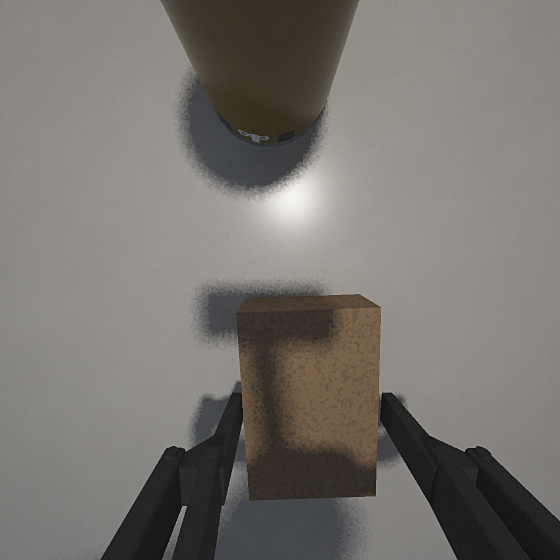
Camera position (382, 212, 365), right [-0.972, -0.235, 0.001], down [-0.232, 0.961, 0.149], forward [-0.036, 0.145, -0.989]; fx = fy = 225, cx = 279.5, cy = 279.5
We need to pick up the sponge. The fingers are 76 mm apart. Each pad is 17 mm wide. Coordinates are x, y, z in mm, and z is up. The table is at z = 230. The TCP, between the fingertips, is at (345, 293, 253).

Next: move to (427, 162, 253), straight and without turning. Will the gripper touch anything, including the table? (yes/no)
yes
